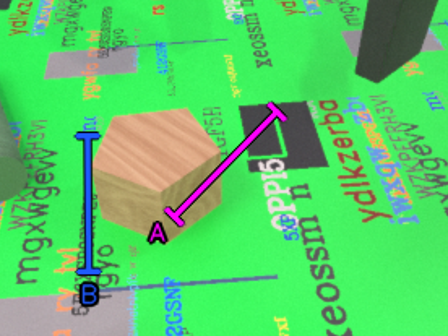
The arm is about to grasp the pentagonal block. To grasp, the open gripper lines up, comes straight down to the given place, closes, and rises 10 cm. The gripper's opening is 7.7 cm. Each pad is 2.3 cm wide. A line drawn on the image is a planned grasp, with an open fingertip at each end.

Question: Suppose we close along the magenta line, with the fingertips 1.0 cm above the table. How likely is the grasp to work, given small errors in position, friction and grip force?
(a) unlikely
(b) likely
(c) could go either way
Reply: a
